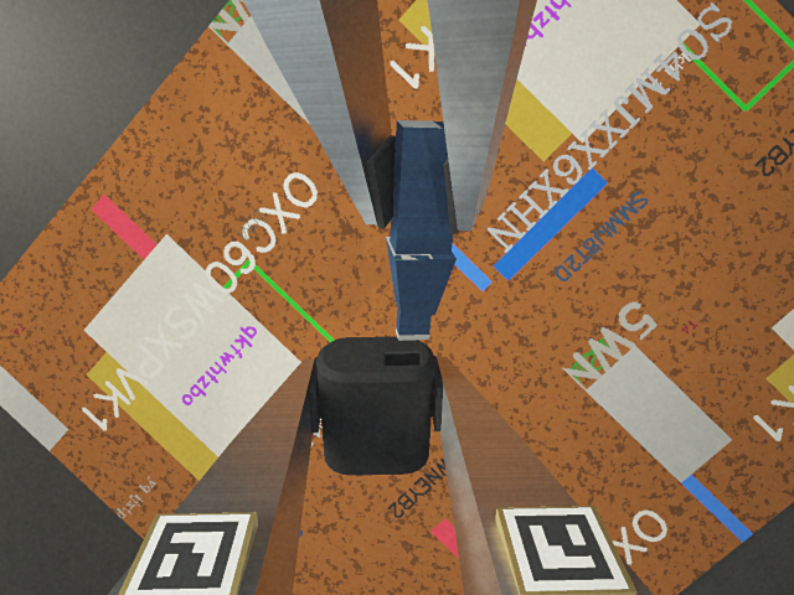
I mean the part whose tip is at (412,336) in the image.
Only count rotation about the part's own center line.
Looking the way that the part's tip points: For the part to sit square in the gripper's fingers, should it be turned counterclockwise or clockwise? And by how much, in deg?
clockwise, 32°
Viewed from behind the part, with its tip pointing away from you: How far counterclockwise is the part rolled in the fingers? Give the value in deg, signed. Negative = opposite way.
32
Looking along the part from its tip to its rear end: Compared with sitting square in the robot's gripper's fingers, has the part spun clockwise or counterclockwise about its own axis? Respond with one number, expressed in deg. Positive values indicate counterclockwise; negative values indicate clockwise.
-32
